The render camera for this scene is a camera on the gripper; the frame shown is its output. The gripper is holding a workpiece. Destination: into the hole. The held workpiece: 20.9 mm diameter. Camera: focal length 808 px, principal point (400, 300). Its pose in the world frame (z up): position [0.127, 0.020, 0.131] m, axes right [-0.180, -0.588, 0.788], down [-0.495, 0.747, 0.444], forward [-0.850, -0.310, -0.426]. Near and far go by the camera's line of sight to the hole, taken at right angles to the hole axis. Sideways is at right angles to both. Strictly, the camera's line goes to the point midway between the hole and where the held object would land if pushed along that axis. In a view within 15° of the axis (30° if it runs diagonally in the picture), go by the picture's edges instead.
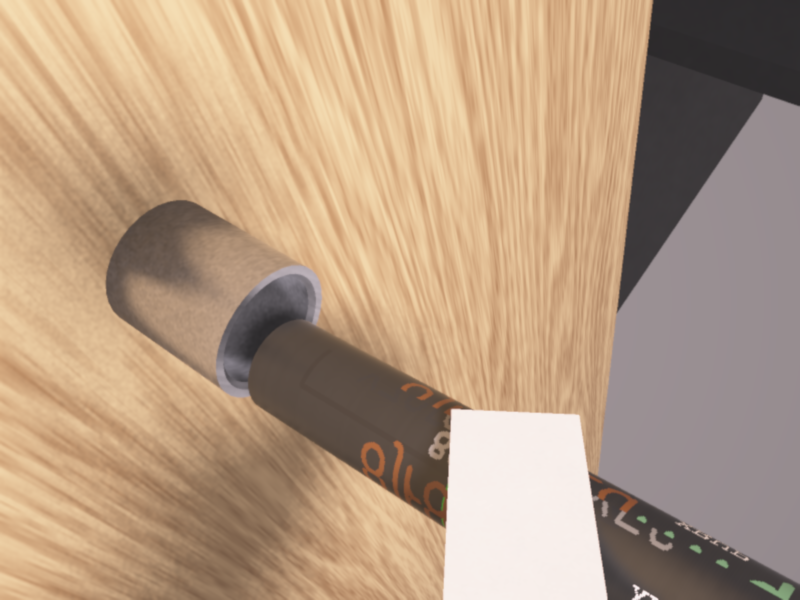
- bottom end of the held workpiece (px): (286, 365)
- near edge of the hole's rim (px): (244, 313)
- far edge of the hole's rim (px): (296, 348)
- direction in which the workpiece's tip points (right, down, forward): [-0.75, -0.35, 0.56]
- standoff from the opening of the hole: 9.1 mm
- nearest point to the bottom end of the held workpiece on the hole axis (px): (302, 351)
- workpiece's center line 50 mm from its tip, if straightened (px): (482, 493)
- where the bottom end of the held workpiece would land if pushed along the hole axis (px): (255, 345)
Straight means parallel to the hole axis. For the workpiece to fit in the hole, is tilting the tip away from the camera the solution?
No
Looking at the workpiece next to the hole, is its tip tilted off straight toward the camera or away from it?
Its tip is tilted off away from the camera.
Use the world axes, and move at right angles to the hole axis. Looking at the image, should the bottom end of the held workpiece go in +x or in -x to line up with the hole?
-x
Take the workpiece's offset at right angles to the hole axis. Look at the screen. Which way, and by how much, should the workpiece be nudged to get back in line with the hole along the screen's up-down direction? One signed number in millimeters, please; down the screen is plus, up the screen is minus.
-4.2 mm
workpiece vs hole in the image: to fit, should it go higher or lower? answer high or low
high
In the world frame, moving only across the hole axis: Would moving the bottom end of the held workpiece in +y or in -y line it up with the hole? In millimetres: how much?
-y, 4.7 mm
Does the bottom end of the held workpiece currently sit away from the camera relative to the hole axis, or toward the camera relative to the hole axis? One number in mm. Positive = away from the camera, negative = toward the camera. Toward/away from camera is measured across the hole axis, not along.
-2.6
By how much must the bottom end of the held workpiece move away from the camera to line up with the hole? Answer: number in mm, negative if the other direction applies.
2.6
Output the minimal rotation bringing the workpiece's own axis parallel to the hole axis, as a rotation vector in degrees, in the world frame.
[0, -9, 0]
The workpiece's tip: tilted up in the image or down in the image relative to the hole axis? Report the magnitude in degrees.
down, 2.2°
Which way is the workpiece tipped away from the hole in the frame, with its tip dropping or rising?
dropping
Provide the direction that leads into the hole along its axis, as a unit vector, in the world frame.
[0.00, 0.00, -1.00]
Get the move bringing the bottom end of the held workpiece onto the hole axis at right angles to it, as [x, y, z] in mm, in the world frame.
[-1.7, -4.7, 0.0]
